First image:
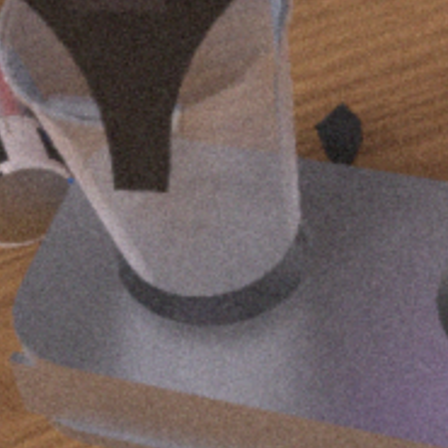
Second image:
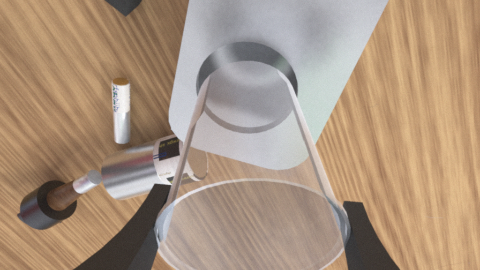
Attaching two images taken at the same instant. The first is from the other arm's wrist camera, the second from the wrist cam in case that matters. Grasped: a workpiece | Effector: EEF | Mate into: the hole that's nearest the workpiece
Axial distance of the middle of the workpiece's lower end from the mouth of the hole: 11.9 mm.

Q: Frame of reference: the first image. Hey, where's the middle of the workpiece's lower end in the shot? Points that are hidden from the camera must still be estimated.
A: (208, 218)
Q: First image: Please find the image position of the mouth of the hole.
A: (213, 245)
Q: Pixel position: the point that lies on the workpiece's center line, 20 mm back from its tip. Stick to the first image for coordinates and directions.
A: (192, 169)
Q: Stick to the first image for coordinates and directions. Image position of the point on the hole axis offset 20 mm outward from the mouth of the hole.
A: (207, 192)
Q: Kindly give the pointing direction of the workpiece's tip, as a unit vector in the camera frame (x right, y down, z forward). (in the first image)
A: [0.17, 0.58, 0.79]
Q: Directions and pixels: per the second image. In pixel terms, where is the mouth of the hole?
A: (246, 91)
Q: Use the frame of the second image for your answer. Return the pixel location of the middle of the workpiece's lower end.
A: (246, 103)
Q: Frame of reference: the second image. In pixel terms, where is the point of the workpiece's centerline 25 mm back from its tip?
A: (247, 140)
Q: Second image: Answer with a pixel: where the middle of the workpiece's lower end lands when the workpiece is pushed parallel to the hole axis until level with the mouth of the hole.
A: (248, 92)
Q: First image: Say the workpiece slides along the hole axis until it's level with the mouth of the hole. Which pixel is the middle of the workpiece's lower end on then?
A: (211, 249)
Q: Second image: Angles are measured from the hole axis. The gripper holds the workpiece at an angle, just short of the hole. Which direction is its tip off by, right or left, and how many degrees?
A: Left, 7 degrees
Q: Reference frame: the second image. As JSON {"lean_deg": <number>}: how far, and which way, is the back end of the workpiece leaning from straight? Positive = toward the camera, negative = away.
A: {"lean_deg": -6}
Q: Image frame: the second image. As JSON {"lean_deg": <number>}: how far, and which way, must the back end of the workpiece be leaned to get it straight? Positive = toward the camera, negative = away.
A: {"lean_deg": 6}
